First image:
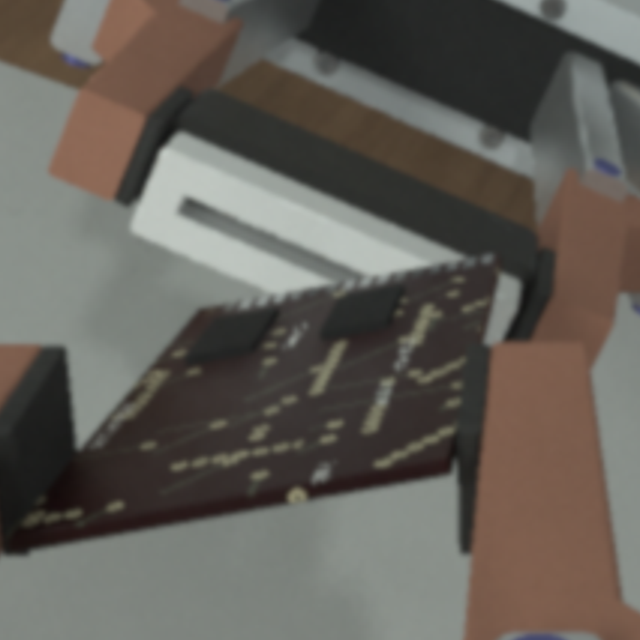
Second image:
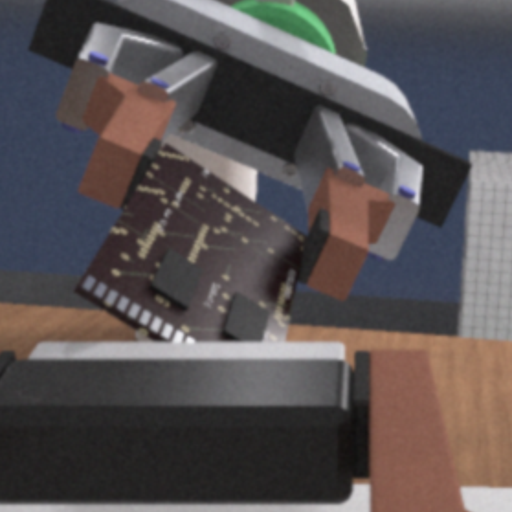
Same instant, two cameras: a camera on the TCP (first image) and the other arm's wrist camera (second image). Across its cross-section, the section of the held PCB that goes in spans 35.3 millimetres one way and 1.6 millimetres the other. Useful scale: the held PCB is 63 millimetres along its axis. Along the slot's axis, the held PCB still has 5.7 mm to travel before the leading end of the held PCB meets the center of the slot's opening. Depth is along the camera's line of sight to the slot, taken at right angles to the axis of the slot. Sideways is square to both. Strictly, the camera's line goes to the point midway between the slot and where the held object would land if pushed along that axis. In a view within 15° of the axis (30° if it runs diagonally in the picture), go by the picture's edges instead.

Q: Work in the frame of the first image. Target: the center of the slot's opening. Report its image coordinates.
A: (323, 268)
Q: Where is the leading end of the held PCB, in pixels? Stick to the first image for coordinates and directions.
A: (350, 286)
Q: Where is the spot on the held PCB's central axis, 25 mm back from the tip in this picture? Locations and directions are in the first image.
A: (312, 354)
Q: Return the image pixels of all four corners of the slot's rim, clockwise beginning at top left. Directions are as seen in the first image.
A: (184, 197), (468, 320), (460, 338), (177, 215)
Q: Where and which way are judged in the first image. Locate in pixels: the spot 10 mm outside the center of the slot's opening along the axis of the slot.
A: (308, 300)
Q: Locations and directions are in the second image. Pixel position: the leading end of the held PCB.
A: (174, 349)
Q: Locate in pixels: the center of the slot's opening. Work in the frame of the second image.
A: (193, 376)
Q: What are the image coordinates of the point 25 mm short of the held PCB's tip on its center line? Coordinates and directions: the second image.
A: (203, 275)
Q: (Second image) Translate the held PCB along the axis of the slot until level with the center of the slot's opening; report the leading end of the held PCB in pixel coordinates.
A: (167, 366)
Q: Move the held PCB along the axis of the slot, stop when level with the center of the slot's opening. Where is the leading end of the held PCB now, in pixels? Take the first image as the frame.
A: (358, 269)
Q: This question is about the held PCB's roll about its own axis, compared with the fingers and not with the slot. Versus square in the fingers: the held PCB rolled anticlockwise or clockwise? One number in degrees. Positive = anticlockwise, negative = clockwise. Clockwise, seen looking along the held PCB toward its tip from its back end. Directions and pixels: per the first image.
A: 11.1
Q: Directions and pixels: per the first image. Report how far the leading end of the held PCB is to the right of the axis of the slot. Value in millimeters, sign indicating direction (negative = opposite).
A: 3.7
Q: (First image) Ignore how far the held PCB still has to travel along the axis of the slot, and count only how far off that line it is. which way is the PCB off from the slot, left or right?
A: right
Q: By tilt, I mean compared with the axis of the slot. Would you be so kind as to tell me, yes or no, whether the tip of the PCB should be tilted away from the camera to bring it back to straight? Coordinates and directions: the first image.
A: No
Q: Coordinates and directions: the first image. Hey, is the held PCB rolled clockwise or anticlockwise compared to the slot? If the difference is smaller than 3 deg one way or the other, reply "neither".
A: anticlockwise
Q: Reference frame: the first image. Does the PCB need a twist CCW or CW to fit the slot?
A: It needs a 36.1° twist CW.
